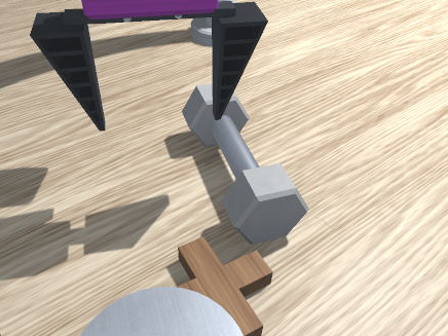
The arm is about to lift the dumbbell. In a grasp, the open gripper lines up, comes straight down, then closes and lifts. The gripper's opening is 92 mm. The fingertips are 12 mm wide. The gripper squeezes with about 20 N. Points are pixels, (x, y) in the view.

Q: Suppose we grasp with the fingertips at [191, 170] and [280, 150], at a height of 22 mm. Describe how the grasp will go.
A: It's held firmly, and lifts cleanly.
